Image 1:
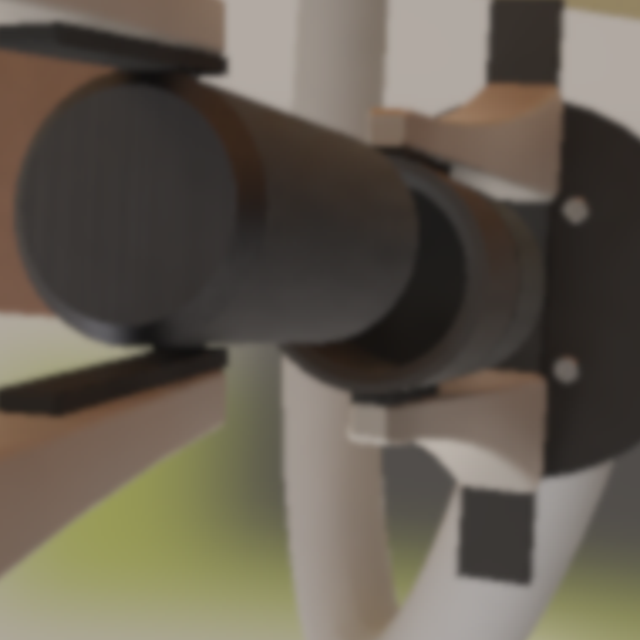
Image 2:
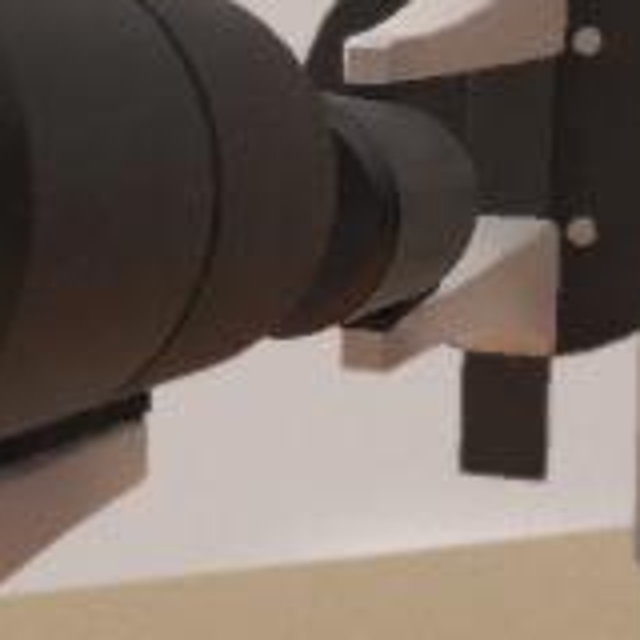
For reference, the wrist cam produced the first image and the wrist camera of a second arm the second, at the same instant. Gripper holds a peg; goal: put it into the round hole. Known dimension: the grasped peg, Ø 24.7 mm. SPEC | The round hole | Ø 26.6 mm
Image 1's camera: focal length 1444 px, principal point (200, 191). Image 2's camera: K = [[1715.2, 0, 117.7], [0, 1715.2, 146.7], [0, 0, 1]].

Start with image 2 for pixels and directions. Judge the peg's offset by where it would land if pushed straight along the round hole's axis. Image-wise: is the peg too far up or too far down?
Too far down

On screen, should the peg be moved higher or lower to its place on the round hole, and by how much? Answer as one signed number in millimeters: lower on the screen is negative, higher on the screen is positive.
+4 mm

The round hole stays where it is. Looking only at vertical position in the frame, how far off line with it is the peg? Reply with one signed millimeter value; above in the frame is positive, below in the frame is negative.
-4 mm

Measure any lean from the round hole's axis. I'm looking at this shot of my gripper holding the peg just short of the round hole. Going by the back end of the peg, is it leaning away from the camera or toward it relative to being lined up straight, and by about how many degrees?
Away from the camera, 3°

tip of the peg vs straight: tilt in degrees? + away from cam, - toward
-3°

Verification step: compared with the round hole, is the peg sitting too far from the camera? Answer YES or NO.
NO

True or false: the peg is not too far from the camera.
True
